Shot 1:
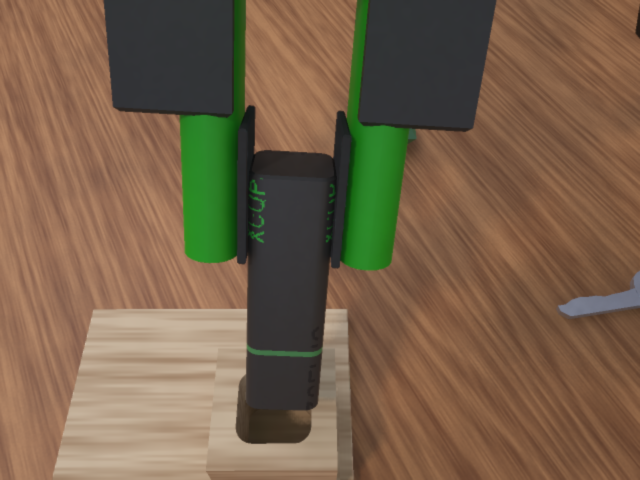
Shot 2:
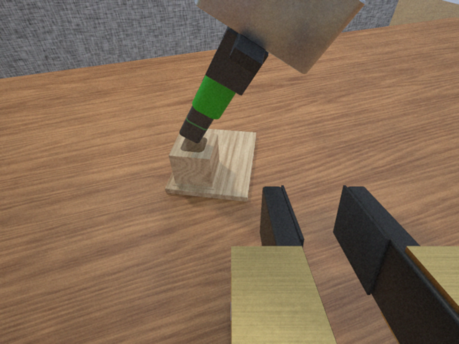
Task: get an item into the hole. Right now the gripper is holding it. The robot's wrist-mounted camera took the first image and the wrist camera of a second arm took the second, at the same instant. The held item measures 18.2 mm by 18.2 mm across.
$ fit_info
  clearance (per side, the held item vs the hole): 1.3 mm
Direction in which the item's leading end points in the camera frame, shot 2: [-0.46, 0.53, 0.72]
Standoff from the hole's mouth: 14.2 mm
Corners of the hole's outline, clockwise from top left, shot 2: (185, 135), (208, 137), (203, 152), (179, 150)
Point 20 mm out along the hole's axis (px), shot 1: (269, 378)
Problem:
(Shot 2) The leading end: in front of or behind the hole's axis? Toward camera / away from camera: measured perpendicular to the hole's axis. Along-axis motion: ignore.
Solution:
In front
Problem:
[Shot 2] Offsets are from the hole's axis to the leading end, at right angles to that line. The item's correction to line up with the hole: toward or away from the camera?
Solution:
Away
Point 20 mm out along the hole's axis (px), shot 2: (191, 124)
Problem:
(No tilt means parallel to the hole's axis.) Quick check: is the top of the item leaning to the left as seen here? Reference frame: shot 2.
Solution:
No.
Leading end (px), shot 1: (282, 387)
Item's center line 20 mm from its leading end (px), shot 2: (200, 115)
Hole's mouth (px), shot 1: (274, 405)
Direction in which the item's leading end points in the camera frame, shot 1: [-0.07, 0.90, 0.43]
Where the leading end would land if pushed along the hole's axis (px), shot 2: (193, 146)
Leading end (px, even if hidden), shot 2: (191, 132)
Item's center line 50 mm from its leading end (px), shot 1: (291, 209)
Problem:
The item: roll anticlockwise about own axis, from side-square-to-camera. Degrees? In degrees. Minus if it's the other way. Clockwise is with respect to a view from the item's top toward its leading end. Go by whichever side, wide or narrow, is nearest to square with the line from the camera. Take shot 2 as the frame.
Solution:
+4.6
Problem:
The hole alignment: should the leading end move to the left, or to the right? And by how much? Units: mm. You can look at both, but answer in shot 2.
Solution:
Right, 1.0 mm
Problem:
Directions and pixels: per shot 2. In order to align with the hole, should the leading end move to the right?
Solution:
Yes
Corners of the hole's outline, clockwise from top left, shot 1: (239, 370), (311, 370), (311, 443), (234, 443)
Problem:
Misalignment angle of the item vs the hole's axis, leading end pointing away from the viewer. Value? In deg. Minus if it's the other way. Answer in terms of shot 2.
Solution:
+14.4
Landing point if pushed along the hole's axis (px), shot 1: (284, 405)
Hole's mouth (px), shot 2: (194, 144)
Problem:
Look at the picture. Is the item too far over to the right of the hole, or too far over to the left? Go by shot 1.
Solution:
right
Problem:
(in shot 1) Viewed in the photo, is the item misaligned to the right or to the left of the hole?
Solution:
Right
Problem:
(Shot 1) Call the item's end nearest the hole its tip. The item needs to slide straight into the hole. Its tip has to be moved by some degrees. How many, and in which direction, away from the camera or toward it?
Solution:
28.5 degrees, away from the camera.
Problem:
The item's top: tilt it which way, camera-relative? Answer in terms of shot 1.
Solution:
Toward the camera.
